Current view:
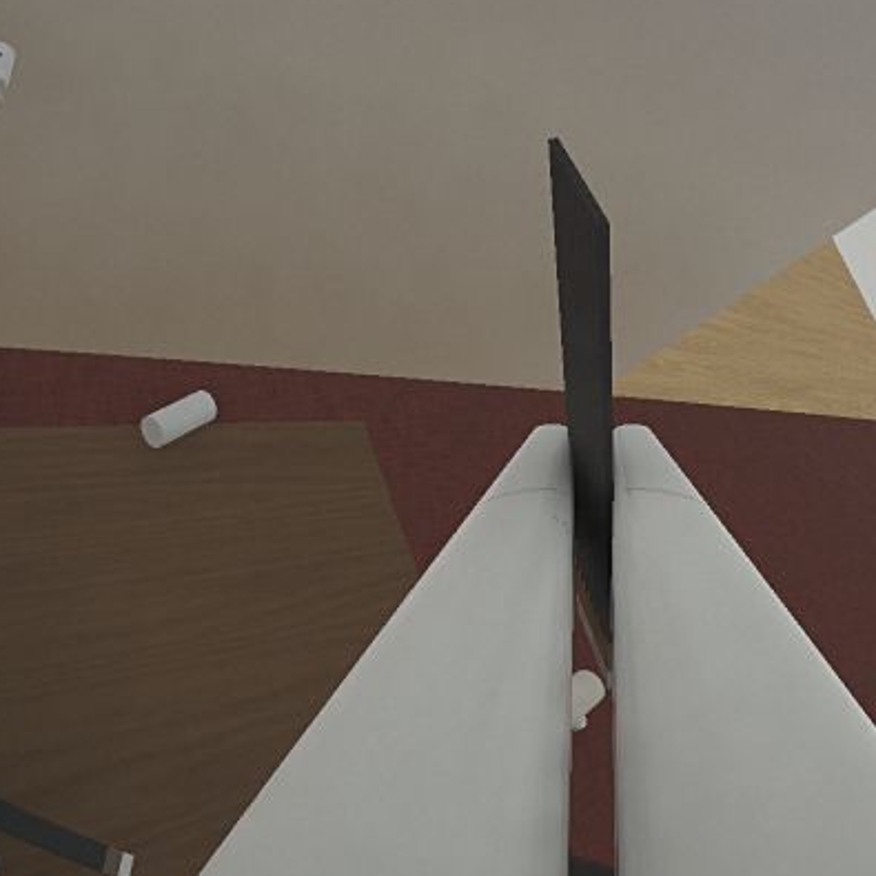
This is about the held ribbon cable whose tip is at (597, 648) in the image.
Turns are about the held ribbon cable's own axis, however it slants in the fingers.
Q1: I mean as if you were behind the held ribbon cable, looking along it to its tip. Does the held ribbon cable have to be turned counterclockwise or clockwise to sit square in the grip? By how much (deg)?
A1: 18.7° clockwise
